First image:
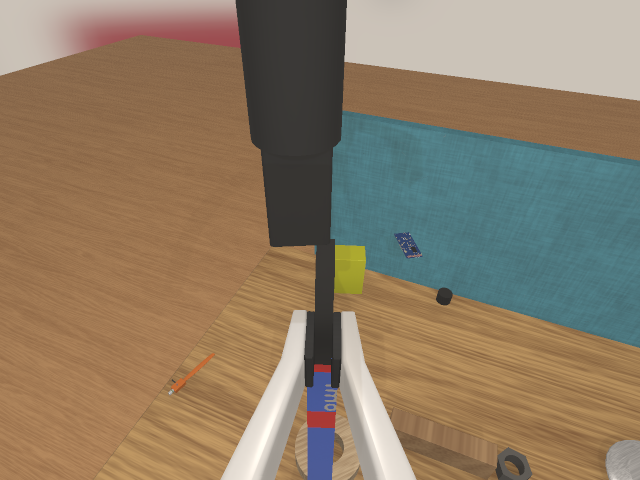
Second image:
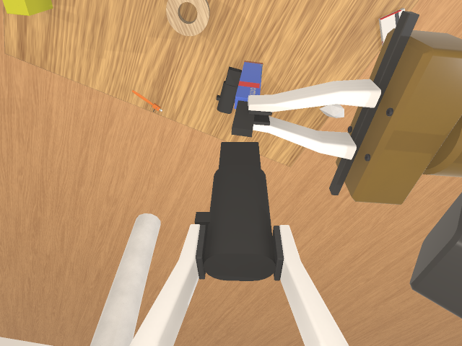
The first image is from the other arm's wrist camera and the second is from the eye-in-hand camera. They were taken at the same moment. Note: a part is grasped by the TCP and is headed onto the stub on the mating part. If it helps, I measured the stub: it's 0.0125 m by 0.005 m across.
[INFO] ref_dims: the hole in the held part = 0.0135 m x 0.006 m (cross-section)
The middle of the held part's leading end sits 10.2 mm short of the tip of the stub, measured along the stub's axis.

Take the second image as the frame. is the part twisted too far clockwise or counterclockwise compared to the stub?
counterclockwise

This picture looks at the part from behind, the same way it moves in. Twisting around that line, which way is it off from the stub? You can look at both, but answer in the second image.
Counterclockwise.
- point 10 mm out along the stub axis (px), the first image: (326, 219)
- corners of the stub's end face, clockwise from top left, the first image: (317, 238), (334, 238), (335, 266), (315, 265)
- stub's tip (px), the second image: (241, 132)
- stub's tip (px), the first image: (325, 251)
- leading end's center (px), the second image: (239, 151)

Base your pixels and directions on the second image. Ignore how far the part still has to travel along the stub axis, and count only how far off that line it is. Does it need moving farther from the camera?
No.

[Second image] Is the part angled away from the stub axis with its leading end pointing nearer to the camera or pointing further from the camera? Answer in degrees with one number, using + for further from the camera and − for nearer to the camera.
-0.1

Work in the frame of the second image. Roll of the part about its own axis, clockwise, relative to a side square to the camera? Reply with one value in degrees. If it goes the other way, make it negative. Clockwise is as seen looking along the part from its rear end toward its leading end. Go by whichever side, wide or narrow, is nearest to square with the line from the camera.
0.0
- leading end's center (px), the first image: (298, 219)
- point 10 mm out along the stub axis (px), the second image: (240, 141)
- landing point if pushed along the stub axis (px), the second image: (241, 142)
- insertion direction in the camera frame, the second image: [0.12, -0.61, 0.78]

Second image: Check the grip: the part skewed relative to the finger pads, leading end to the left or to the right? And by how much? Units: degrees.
0.0°
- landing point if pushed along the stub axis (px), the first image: (299, 252)
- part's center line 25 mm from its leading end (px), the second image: (239, 179)

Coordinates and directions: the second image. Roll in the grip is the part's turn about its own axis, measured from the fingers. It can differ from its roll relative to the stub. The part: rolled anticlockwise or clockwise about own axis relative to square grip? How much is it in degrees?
0.0°

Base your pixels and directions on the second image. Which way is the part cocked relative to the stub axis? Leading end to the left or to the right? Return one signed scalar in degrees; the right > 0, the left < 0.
-5.4

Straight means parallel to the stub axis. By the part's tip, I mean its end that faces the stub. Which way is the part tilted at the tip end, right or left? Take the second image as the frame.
Left

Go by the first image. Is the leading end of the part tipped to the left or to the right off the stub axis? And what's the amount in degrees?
0.5° right

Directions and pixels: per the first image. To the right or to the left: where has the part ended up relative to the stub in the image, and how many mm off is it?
To the left, 7 mm
